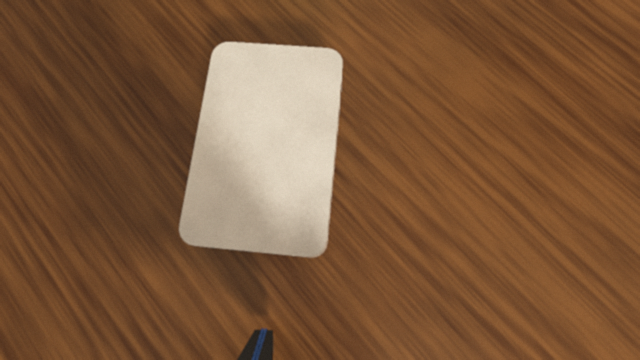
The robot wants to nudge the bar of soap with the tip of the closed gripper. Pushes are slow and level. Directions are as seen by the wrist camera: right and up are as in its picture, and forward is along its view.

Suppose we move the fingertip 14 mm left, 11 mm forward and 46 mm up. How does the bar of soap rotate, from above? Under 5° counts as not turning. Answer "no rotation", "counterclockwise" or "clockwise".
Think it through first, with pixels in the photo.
The push goes from (264, 336) to (234, 208).
In the photo, it goes mostly up.
The center of mass is at (270, 150).
The push's line passes left of the center of mass.
Pushing up, left of the center of mass, turns it clockwise.
Answer: clockwise
